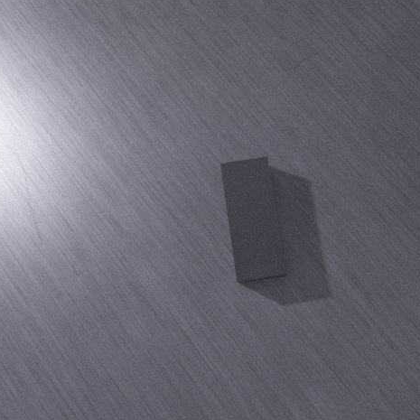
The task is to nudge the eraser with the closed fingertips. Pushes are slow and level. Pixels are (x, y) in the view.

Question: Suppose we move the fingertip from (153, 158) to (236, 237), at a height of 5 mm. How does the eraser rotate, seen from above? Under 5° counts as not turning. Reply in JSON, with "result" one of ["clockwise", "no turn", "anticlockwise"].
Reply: {"result": "anticlockwise"}
